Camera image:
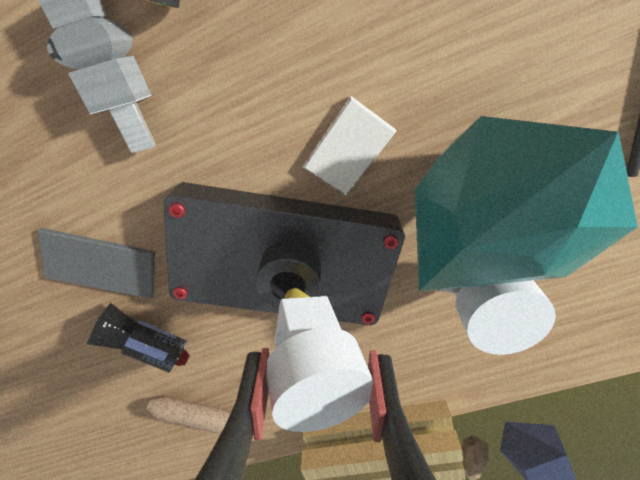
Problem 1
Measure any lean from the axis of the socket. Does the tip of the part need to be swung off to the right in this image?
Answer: Yes.
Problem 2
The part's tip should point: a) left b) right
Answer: b
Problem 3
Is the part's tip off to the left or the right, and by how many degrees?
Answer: The left, 16°
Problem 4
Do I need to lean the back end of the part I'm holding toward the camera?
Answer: Yes.
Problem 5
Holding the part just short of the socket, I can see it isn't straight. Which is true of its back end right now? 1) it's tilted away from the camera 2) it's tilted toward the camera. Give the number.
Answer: 1
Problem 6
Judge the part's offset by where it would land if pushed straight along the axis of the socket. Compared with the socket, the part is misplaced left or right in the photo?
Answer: Right
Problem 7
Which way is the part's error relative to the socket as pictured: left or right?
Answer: Right
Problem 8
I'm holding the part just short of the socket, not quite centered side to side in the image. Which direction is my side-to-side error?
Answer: Rightward.
